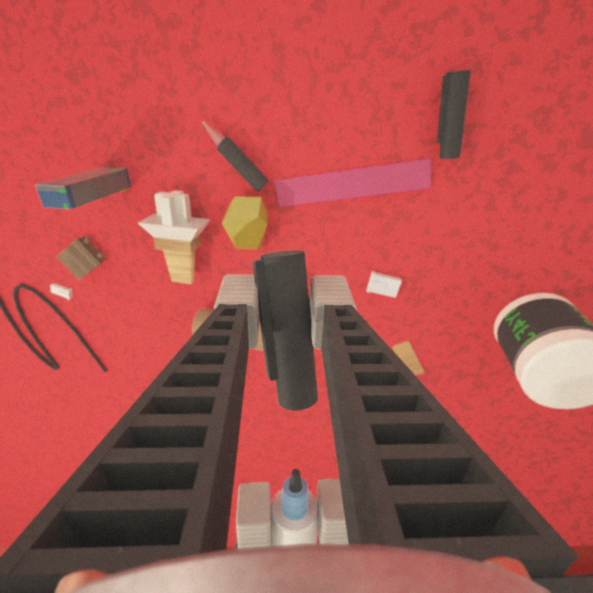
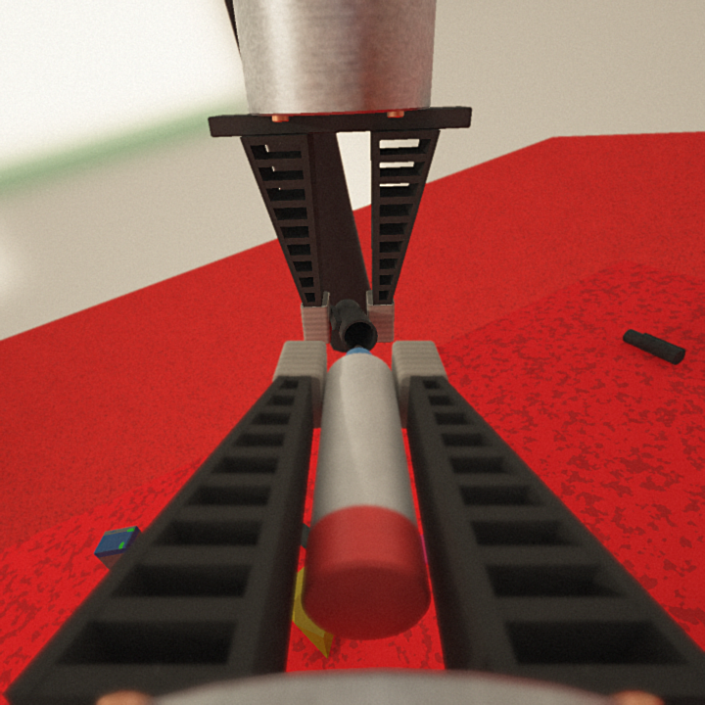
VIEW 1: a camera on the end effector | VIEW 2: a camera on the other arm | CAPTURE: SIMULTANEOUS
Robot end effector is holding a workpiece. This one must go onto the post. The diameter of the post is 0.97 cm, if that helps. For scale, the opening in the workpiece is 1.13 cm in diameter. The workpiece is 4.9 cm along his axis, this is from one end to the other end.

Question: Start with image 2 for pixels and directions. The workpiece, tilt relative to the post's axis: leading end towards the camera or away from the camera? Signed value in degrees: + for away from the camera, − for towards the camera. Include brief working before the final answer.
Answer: Leading end at (359, 337)
30 mm back along its center line: (351, 320)
If it were straight, that would be at (358, 306)
The difference has a component of 12.9 px away from the camera
At about 2.15 px/mm, that's 12.9 / 2.15 = 6.0 mm
Its tail end leans asin(6.0 / 30) = 12° that way, so its leading end points towards the camera
Final answer: -12
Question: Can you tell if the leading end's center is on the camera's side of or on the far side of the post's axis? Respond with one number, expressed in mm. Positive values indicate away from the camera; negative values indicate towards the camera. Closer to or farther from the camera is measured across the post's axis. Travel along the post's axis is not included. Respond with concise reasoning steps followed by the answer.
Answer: Image 2: leading end at (359, 337), post at (358, 349)
Image 1: leading end at (298, 399), post at (295, 472)
Let g be the gap along the axis, d the offset away from image 2's camera, and s the offset to the right in image 2
s ≈ 0.5 mm
In image 2 it looks 4.4 mm out along the axis: 0.46 g - 0.89 d = 4.4
In image 1 it looks 21.3 mm out along the axis: 0.61 g + 0.79 d + 0.05 s = 21.3
Solving: g = 24.7 mm, d = 7.8 mm
Final answer: 7.8
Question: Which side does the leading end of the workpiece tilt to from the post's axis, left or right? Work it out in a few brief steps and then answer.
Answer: Leading end at (359, 337)
30 mm back along its center line: (351, 320)
If it were straight, that would be at (358, 306)
The difference has a component of 7.9 px left
At about 2.32 px/mm, that's 7.9 / 2.32 = 3.4 mm
Its tail end leans asin(3.4 / 30) = 7° that way, so its leading end points right
Final answer: Right
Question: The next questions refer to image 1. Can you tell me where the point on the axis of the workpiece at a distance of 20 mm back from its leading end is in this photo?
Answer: (292, 343)
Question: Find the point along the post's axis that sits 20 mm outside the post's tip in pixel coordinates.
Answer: (297, 428)
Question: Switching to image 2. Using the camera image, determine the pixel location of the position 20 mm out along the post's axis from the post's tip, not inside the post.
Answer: (357, 322)
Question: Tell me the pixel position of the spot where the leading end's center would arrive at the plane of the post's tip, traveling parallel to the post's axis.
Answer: (360, 371)
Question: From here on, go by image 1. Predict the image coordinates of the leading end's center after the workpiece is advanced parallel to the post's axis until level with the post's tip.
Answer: (296, 452)
